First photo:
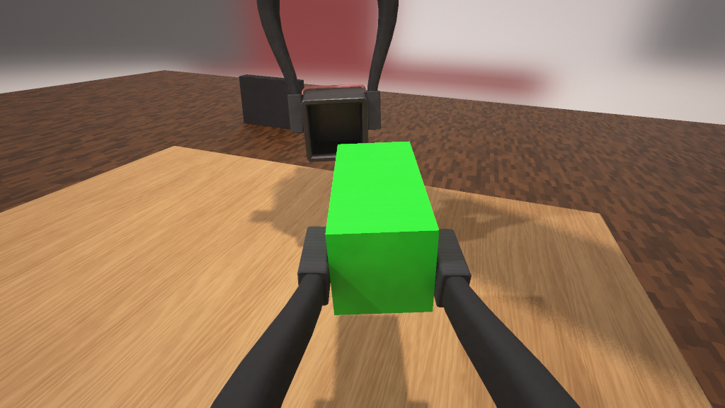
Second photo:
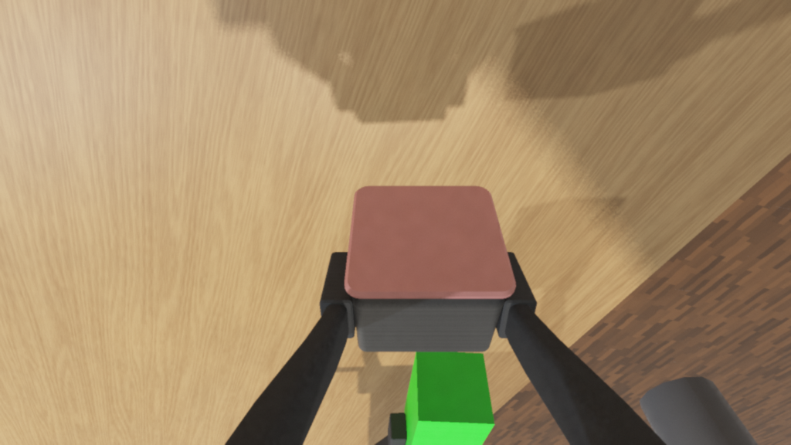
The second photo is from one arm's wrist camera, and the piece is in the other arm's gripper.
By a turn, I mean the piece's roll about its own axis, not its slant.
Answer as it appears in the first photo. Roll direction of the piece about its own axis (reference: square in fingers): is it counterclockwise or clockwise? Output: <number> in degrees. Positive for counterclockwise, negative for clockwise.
4

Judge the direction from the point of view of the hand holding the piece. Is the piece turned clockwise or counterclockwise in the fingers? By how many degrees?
4 degrees counterclockwise
